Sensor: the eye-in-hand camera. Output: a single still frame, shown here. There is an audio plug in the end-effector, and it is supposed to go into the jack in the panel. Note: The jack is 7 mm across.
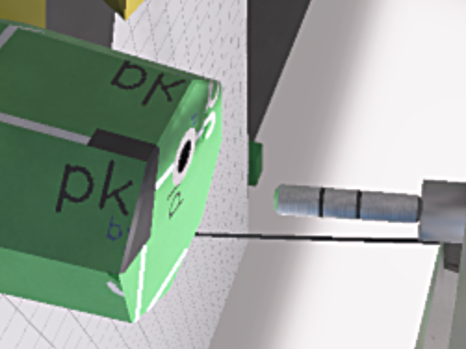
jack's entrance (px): (184,156)
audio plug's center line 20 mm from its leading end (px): (373,206)
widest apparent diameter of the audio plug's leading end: 21 px
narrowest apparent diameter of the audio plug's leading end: 4 px
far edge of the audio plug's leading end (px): (277,199)
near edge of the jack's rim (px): (179,155)
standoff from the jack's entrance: 18 mm
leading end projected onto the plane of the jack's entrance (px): (185,174)
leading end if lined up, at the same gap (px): (277,182)
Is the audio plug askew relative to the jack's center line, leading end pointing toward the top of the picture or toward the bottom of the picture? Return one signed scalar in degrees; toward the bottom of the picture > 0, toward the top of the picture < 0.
11
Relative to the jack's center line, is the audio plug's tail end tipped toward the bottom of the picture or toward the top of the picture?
up
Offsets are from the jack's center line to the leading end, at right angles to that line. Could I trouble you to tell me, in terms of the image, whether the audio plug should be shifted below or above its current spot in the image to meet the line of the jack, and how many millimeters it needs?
Above, 3 mm
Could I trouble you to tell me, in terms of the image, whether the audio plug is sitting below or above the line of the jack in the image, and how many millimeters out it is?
Below, 3 mm
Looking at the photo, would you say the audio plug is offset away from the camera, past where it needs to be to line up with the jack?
Yes
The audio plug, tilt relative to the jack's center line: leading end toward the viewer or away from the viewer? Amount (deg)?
3° away
